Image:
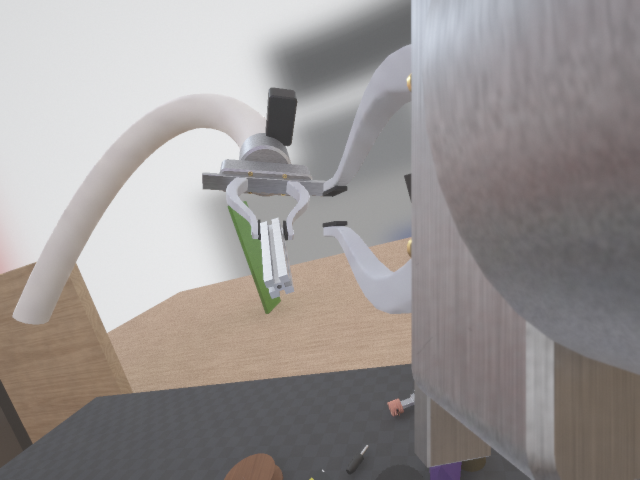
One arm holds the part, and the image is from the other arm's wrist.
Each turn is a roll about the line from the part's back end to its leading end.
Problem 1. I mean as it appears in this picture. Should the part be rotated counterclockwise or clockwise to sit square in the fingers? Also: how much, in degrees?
Clockwise, 23°
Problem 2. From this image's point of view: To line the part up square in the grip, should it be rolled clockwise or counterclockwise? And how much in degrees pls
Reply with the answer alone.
Clockwise, 23°
